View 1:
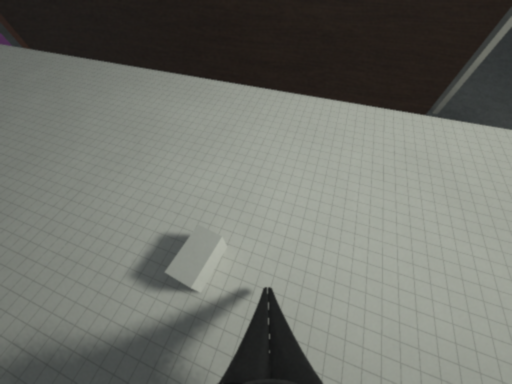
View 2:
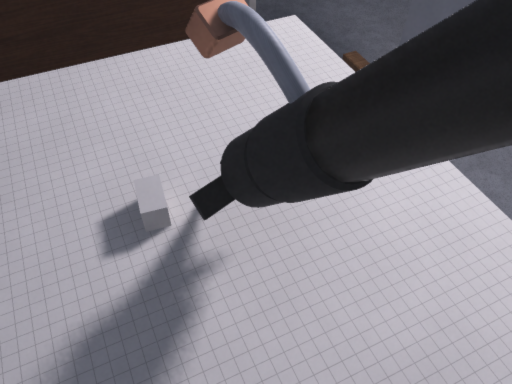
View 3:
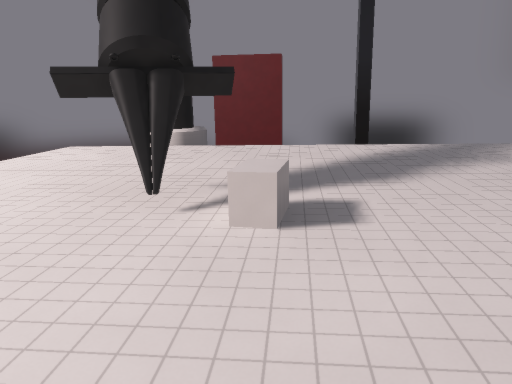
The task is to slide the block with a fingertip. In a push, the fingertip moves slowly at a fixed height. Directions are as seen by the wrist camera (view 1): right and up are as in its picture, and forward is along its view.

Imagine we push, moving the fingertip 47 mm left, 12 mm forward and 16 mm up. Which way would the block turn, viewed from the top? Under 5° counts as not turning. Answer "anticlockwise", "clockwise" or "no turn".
no turn
